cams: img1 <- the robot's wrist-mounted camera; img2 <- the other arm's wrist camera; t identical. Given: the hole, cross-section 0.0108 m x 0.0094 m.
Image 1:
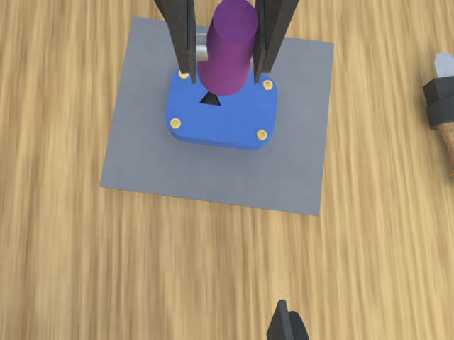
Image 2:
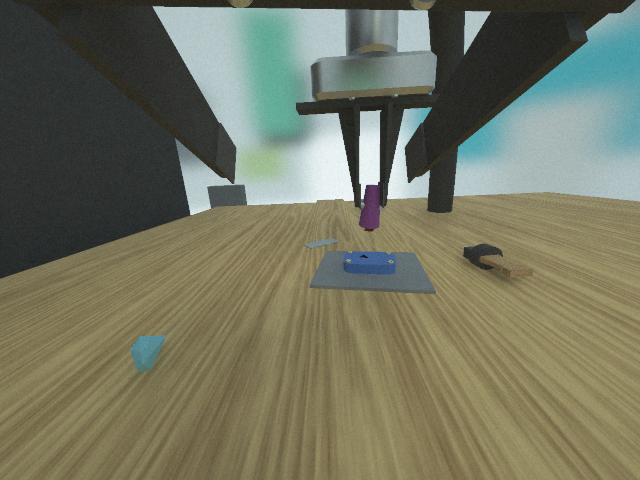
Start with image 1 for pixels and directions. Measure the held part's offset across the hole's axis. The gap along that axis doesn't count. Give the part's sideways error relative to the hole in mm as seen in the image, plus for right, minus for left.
+4.8 mm
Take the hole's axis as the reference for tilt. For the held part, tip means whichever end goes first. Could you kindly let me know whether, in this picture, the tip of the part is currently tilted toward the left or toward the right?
The tip is tilted toward the left.
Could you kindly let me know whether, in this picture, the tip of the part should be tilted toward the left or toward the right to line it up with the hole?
The tip should be tilted toward the right.
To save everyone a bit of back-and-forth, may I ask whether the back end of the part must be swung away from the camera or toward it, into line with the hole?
Away
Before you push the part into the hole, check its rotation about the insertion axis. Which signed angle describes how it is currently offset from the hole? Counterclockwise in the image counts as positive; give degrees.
+9°
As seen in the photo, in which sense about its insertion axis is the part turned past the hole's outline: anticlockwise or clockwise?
anticlockwise
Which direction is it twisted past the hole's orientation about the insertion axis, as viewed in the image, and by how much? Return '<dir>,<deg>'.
counterclockwise,9
